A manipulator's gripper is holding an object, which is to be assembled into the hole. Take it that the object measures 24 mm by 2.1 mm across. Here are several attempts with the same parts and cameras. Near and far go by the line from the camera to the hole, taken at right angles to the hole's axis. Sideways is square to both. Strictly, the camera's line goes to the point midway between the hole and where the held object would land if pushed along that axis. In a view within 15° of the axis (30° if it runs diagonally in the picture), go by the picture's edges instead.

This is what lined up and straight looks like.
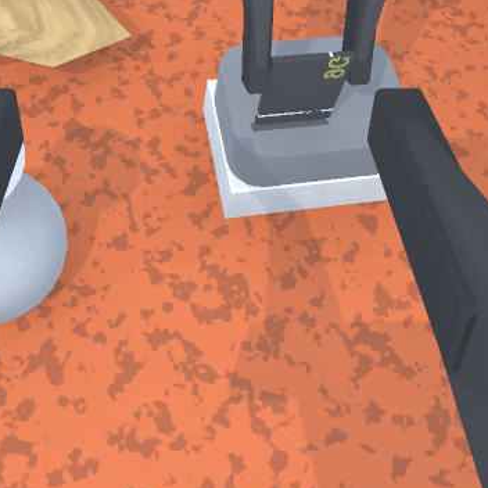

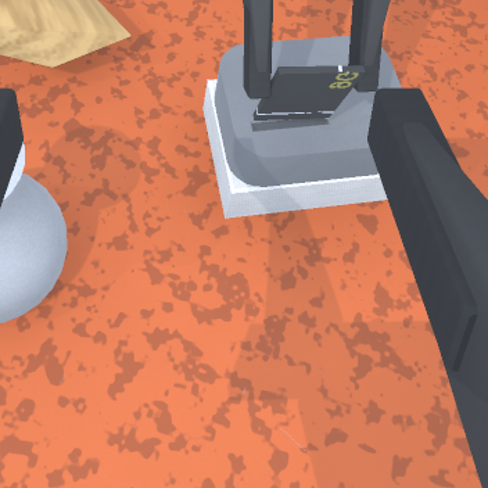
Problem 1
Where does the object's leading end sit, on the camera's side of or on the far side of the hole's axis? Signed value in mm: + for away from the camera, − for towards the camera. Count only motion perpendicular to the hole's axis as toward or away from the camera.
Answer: -2.3
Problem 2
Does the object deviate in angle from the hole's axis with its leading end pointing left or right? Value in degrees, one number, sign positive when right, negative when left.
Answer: -7
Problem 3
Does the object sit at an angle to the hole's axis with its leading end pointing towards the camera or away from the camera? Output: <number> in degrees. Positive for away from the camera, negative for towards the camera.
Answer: +8
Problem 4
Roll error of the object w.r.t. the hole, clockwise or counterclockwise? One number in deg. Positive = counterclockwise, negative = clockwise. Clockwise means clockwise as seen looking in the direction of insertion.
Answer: -3
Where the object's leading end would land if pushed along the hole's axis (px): (287, 127)
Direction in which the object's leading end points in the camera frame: [-0.14, 0.45, 0.88]

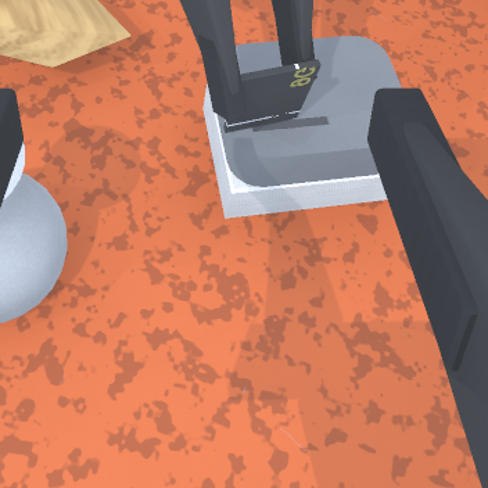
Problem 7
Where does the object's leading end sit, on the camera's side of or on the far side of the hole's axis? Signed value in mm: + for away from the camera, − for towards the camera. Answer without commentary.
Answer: -3.9
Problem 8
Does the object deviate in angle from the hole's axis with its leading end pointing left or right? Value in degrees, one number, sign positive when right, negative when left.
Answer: -2
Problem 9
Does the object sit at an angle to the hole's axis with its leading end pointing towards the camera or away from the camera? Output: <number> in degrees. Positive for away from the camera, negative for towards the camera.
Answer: +5
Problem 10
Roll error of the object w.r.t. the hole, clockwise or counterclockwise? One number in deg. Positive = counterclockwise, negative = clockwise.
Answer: +7
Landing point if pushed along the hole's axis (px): (260, 123)
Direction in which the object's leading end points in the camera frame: [-0.09, 0.52, 0.85]

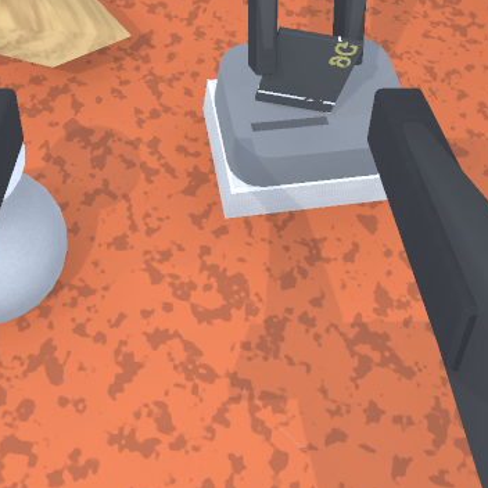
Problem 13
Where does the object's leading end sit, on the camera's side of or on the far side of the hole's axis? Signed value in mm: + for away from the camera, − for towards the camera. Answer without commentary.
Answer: +2.4
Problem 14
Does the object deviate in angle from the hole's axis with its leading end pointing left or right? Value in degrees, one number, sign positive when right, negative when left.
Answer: -3
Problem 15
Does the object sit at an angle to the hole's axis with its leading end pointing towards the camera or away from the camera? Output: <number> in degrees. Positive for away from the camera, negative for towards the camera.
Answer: -3
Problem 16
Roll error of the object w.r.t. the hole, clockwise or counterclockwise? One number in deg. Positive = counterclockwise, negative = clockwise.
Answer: -15
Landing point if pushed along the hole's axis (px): (288, 115)
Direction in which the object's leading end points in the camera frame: [-0.14, 0.63, 0.76]

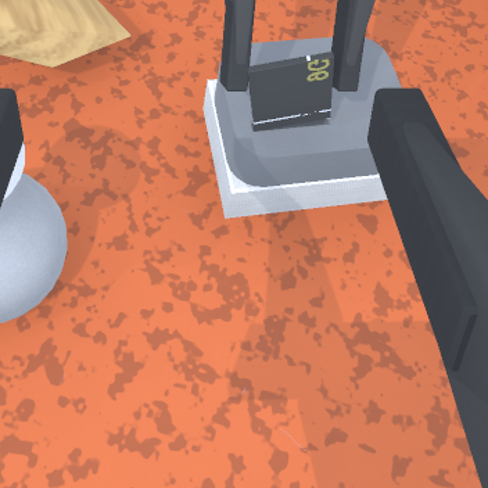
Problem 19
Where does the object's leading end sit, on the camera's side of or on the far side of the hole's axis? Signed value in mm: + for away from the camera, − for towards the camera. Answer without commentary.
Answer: -1.9
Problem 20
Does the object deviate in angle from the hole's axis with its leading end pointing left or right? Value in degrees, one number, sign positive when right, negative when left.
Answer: +10
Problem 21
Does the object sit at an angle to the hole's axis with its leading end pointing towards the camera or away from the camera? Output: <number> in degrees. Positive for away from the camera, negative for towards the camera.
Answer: +5
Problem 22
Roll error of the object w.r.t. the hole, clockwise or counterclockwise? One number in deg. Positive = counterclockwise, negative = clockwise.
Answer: -2
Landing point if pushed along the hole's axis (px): (289, 127)
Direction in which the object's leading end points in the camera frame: [0.13, 0.58, 0.80]
